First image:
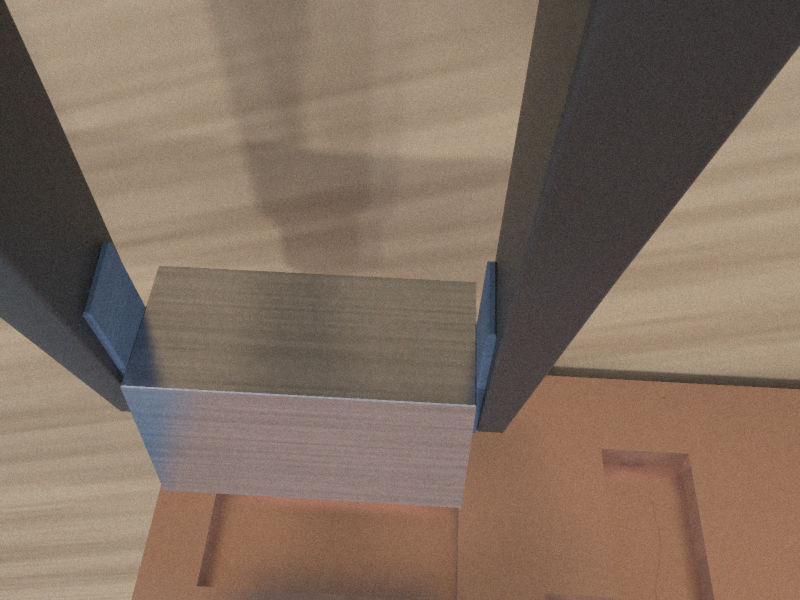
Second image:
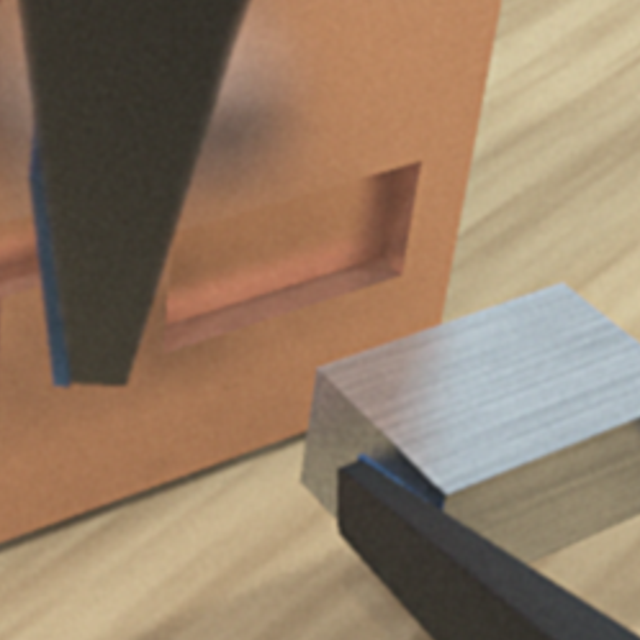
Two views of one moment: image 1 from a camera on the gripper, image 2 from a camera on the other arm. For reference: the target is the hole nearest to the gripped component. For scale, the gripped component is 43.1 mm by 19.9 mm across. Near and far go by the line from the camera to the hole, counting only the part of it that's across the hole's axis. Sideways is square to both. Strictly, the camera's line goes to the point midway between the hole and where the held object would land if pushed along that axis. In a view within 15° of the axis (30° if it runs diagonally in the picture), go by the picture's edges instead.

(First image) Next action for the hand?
It's lined up and straight, so slide it straight in.
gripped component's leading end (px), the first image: (320, 439)
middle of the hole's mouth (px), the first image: (333, 534)
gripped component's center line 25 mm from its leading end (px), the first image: (308, 340)
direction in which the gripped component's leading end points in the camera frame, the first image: [-0.01, 0.64, 0.77]
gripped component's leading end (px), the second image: (433, 379)
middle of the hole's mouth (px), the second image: (294, 255)
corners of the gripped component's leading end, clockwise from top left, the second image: (315, 367), (562, 281), (537, 390), (299, 480)
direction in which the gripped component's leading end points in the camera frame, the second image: [-0.52, -0.48, 0.71]
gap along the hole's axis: 33 mm
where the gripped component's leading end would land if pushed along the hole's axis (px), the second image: (296, 255)
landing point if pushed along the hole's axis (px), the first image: (330, 533)
